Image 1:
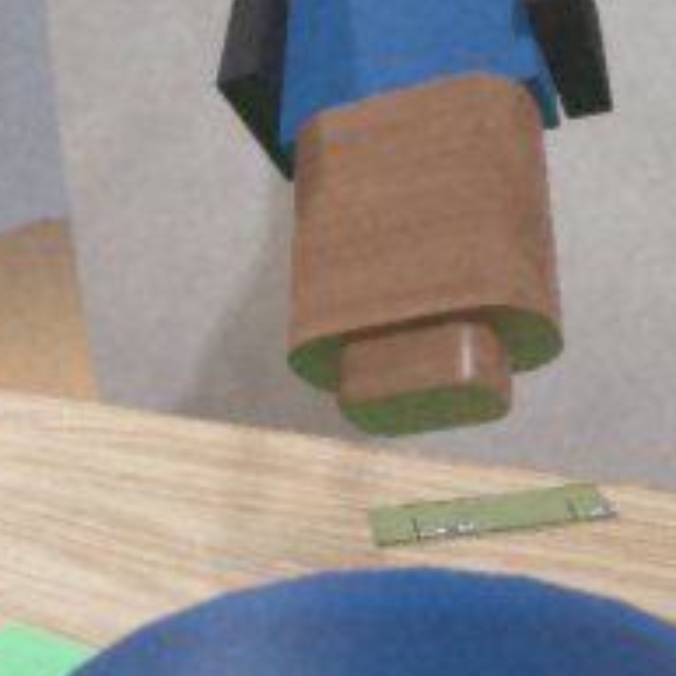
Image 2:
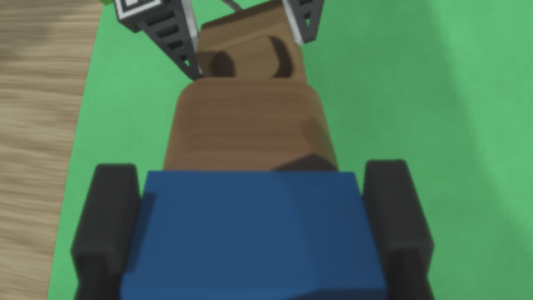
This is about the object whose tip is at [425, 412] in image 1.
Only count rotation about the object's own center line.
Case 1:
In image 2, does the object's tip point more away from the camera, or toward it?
away
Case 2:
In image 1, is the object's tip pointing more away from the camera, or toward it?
toward
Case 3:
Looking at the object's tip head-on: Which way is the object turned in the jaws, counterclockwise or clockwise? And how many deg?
1.7° counterclockwise
